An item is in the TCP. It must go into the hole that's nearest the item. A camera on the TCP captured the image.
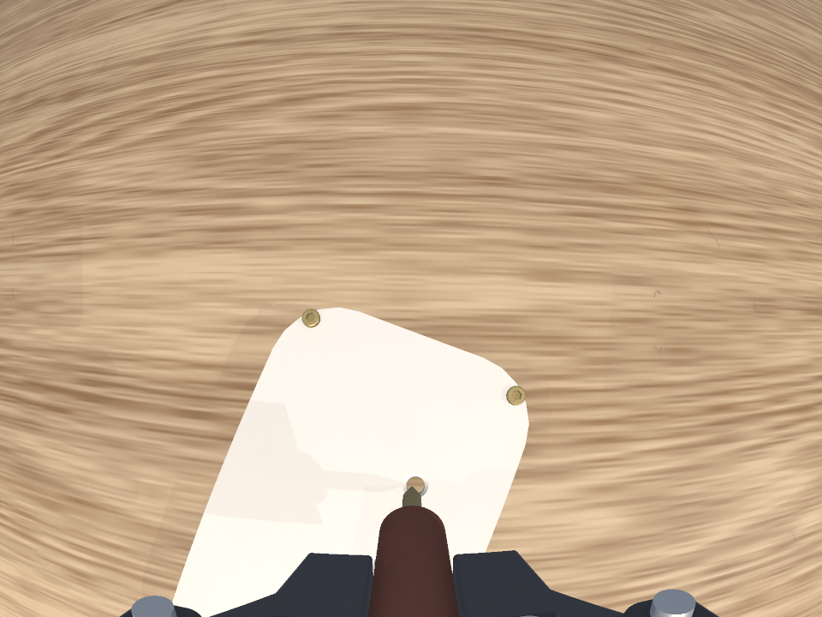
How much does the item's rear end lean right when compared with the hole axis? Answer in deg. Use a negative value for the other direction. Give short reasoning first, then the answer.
Tip at [411, 487]
30 mm back along its center line: [412, 566]
If it were straight, that would be at [410, 501]
The difference has a component of 2.5 px right
At about 7.24 px/mm, that's 2.5 / 7.24 = 0.3 mm
Its rear end leans asin(0.3 / 30) = 1° that way, so its tip points left
Answer: 1
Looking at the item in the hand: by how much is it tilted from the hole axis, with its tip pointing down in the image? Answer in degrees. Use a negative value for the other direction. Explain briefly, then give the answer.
Tip at [411, 487]
30 mm back along its center line: [412, 566]
If it were straight, that would be at [410, 501]
The difference has a component of 66.5 px down in the image
At about 6.85 px/mm, that's 66.5 / 6.85 = 9.7 mm
Its rear end leans asin(9.7 / 30) = 19° that way, so its tip points up in the image
Answer: -19
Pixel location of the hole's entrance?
[415, 485]
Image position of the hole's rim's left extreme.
[406, 485]
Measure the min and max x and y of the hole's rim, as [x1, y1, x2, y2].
[406, 476, 424, 494]
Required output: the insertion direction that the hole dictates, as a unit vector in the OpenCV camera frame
[0.01, 0.31, 0.95]
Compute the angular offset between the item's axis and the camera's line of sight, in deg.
23
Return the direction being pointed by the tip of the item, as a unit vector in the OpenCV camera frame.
[0.00, -0.01, 1.00]
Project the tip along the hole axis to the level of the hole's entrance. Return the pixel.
[411, 487]
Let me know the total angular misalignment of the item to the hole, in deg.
19
